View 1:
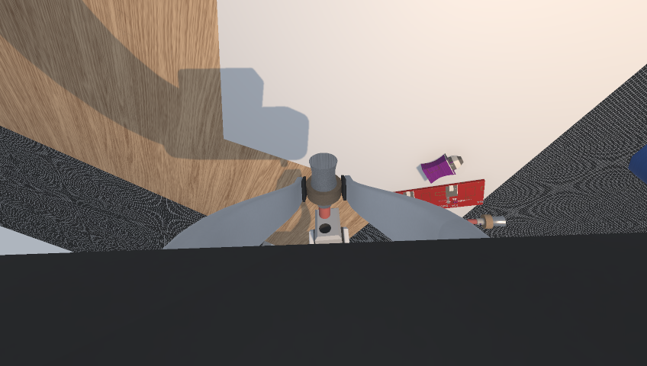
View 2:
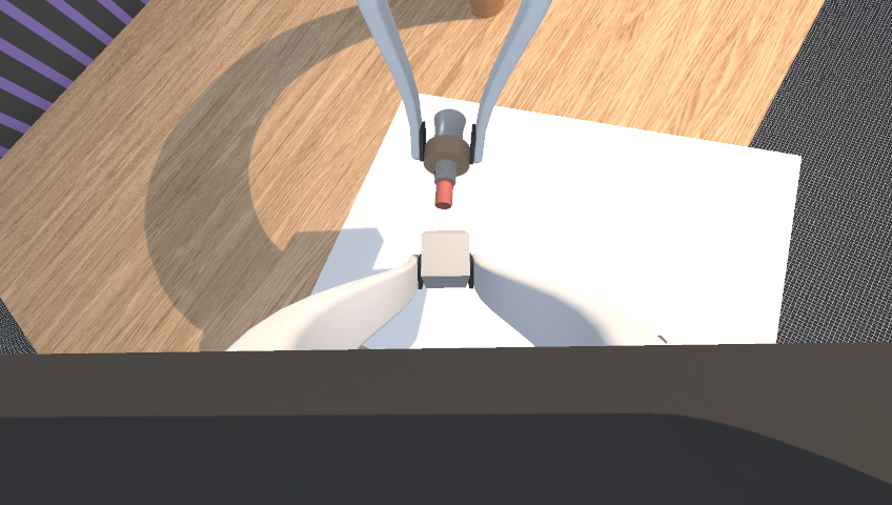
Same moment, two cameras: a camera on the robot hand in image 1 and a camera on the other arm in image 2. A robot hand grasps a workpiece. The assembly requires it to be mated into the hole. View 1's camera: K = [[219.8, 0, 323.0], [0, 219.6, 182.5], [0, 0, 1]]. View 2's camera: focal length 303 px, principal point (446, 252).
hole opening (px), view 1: (325, 228)
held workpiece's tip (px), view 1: (324, 214)
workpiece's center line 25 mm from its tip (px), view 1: (324, 192)
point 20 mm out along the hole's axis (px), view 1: (322, 213)
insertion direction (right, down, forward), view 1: [0.10, 0.74, 0.67]
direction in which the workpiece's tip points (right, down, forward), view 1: [0.02, 0.75, 0.66]
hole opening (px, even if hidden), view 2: (440, 235)
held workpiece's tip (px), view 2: (443, 205)
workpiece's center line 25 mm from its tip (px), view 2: (446, 163)
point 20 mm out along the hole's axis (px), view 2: (440, 199)
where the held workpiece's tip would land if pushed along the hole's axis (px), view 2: (443, 236)
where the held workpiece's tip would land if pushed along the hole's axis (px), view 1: (326, 227)
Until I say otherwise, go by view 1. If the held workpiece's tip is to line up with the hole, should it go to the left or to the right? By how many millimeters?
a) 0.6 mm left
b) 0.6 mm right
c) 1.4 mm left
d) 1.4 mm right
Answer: c
